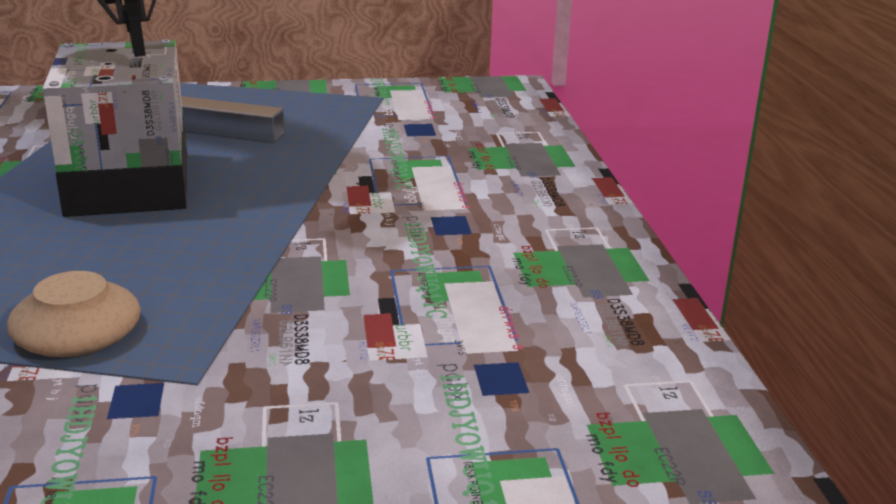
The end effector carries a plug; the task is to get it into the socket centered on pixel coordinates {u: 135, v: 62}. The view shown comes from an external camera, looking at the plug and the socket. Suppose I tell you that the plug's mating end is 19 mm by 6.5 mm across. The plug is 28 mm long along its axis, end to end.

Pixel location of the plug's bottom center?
[138, 47]

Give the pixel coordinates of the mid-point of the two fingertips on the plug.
[133, 21]

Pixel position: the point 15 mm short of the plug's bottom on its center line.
[134, 25]

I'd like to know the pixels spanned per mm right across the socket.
1.7

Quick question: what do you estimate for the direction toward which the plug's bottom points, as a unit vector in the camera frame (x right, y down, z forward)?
[-0.09, 0.70, 0.71]

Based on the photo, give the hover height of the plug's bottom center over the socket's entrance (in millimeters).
10.7

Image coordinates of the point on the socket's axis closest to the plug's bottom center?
[133, 45]

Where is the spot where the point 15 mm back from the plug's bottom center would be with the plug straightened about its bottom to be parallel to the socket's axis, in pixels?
[135, 22]

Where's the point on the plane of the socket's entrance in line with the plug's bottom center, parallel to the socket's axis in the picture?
[140, 65]

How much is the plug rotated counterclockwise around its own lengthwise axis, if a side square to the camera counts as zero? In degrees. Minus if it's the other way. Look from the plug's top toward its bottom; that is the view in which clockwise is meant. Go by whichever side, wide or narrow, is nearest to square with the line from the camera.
3

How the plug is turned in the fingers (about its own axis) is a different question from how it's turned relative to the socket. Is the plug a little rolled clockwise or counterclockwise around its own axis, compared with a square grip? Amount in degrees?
0 degrees

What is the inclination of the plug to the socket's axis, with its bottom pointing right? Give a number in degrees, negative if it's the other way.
2

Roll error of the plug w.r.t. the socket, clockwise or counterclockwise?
counterclockwise

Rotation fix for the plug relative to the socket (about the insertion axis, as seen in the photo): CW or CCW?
CW

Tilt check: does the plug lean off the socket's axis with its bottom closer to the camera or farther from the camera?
farther

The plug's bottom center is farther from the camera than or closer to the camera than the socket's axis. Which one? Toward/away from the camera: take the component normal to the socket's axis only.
closer
